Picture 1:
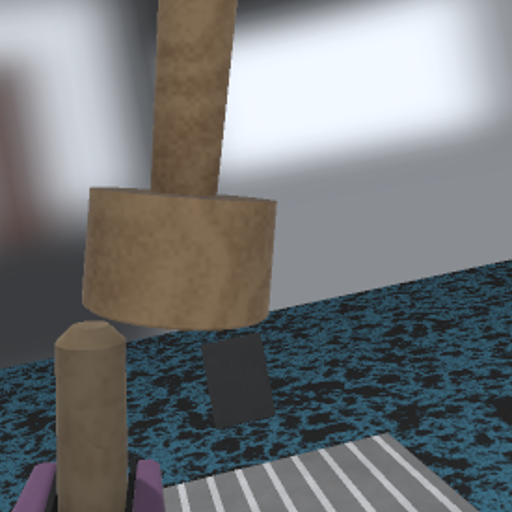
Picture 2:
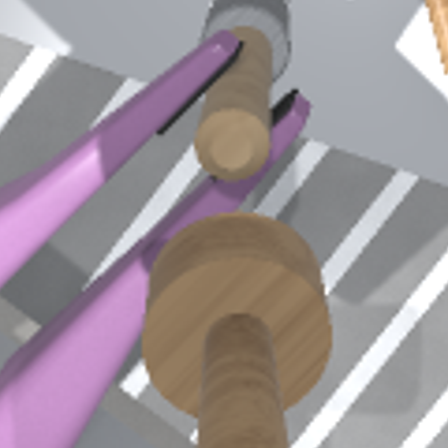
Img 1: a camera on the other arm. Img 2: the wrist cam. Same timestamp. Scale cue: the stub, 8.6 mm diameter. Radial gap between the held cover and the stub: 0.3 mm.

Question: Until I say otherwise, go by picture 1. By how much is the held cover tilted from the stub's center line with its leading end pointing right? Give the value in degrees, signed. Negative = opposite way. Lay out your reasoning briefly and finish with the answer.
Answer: Leading end at (175, 306)
30 mm back along its center line: (196, 25)
If it were straight, that would be at (170, 26)
The difference has a component of 25.1 px right
At about 9.34 px/mm, that's 25.1 / 9.34 = 2.7 mm
Its rear end leans asin(2.7 / 30) = 5° that way, so its leading end points left
Answer: -5
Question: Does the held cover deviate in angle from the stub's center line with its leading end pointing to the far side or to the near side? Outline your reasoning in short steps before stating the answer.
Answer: If it were straight, the held cover would be seen about 79° from end-on
It's seen about 78° from end-on
Its rear end leans 79 - 78 = 1° to the near side, so its leading end points to the far side
Answer: Far side
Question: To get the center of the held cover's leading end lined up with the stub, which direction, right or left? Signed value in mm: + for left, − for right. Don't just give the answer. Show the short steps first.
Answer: Leading end at (175, 306), stub at (90, 324)
Gap along the axis ≈ 4.1 mm
Pushed straight on, it lands at (176, 345)
Its miss has a component of 85.0 px right
Scale that way ≈ 8.74 px/mm
Offset = 85.0 / 8.74 = 9.7 mm
Answer: 9.7
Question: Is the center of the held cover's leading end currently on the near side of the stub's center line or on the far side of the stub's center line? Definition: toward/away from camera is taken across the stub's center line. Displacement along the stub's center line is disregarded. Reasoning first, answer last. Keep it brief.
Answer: Picture 1: leading end at (175, 306), stub at (90, 324)
Picture 2: leading end at (236, 290), stub at (231, 150)
Let g be the gap along the axis, d the offset away from picture 1's camera, and s the offset to the right in picture 1
s ≈ 9.7 mm
In picture 1 it looks 1.4 mm out along the axis: 0.98 g + 0.21 d - 0.01 s = 1.4
In picture 2 it looks 15.7 mm out along the axis: 0.28 g - 0.84 d + 0.47 s = 15.7
Solving: g = 4.1 mm, d = -11.9 mm
Answer: Near side
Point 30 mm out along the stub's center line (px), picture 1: (86, 83)
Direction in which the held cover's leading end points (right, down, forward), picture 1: [-0.07, 1.00, 0.01]
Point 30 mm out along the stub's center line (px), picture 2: (219, 243)
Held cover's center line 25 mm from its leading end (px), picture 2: (241, 411)
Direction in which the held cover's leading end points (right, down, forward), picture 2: [-0.18, -0.33, 0.93]
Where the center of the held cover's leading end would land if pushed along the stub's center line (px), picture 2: (237, 276)
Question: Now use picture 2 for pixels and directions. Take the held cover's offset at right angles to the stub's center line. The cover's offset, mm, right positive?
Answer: 2.2 mm
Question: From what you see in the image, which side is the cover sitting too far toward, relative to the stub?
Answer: The right
